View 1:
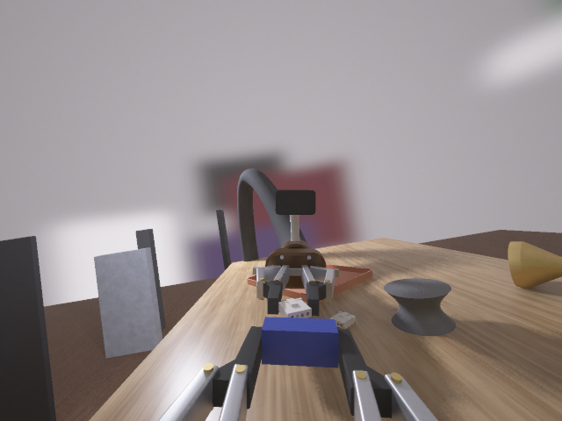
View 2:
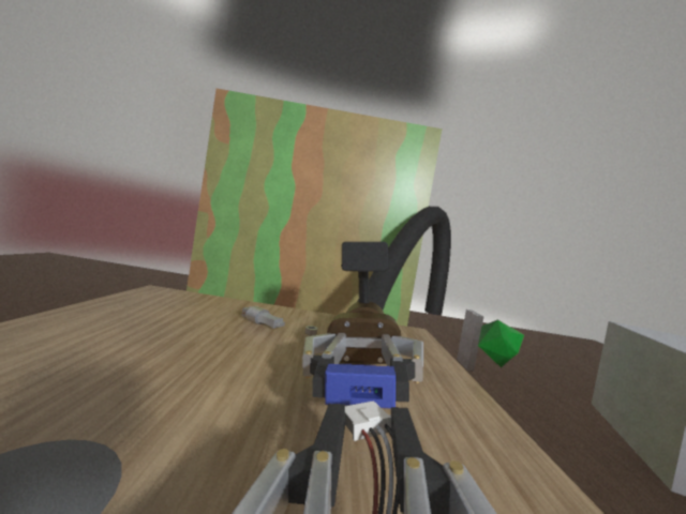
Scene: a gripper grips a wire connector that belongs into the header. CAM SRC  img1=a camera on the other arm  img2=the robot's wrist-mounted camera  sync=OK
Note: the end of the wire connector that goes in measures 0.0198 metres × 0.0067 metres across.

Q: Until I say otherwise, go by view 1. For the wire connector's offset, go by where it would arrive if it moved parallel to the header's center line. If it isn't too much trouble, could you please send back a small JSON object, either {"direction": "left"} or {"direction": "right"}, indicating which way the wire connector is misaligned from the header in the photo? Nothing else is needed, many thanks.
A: {"direction": "right"}

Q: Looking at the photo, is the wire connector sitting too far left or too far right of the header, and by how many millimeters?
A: Too far right, 4 mm

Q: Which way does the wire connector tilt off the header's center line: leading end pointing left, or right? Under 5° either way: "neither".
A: Right

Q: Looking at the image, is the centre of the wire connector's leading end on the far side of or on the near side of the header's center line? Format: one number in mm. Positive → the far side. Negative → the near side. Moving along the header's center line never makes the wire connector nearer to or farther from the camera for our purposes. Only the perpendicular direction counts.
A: 0

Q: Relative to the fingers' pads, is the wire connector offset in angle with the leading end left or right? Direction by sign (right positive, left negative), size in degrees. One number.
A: +27
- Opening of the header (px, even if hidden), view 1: (293, 333)
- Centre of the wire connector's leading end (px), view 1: (300, 315)
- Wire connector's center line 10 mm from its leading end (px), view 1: (294, 309)
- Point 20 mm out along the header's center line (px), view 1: (294, 317)
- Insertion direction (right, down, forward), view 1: [-0.07, 0.03, -1.00]
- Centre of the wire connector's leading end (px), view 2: (357, 410)
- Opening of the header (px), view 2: (366, 392)
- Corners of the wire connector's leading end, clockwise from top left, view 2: (340, 406), (373, 400), (373, 413), (340, 420)
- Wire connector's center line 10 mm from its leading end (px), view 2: (366, 419)
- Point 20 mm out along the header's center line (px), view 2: (365, 408)
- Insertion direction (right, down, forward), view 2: [0.09, 0.04, 1.00]
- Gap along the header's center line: 23 mm
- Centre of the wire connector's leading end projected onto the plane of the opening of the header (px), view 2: (359, 391)
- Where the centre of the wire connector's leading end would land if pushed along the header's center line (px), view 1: (300, 333)

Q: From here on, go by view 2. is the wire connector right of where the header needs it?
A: no

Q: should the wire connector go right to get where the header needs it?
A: yes
